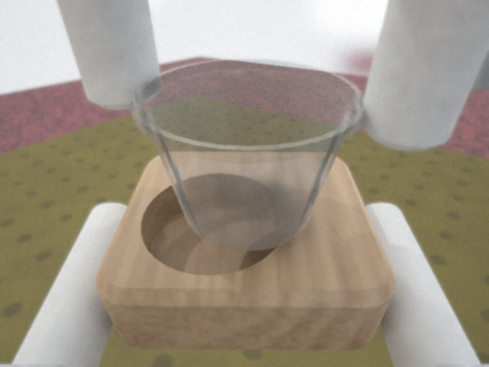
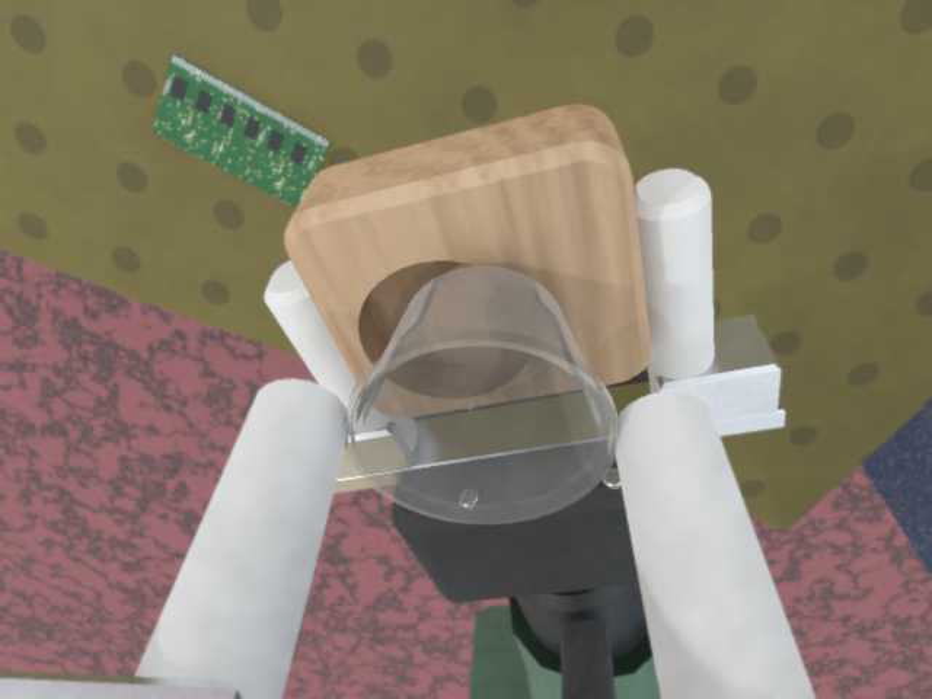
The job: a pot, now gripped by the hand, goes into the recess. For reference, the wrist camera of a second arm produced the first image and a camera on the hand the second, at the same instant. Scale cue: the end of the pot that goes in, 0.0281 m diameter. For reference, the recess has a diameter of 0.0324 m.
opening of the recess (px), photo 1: (214, 215)
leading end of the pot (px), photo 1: (247, 201)
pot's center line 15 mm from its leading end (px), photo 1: (247, 143)
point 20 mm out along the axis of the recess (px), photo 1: (208, 136)
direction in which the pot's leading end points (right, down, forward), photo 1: [0.00, 0.80, 0.60]
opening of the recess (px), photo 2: (446, 336)
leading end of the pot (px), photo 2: (483, 333)
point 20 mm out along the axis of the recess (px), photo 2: (438, 416)
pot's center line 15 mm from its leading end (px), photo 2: (481, 394)
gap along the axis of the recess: 2.9 mm
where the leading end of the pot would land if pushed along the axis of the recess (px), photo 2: (484, 323)
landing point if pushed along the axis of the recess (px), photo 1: (247, 211)
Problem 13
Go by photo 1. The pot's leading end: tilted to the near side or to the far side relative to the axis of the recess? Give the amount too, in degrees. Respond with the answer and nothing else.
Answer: 0 degrees
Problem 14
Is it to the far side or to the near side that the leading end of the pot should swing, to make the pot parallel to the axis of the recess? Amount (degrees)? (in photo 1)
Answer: 0 degrees
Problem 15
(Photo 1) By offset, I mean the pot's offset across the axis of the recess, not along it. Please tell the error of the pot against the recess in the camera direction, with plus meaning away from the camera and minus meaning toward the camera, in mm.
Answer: +0.7 mm
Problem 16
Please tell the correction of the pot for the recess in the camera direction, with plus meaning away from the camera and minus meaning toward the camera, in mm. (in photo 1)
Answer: -0.7 mm
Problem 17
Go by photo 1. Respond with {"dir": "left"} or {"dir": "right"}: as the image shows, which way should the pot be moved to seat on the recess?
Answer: {"dir": "left"}
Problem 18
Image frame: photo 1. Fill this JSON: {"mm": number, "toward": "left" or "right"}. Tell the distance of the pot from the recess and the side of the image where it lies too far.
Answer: {"mm": 7.5, "toward": "right"}
